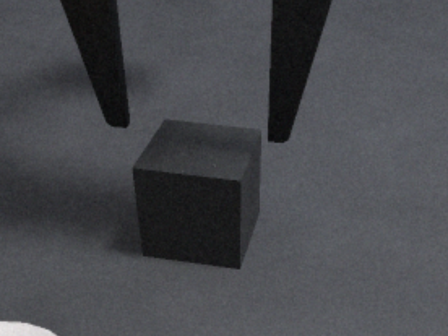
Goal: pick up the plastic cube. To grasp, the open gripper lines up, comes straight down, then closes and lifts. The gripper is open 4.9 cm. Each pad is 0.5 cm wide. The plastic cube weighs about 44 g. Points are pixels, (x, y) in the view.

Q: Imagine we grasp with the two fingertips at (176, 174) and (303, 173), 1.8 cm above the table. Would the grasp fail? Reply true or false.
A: true
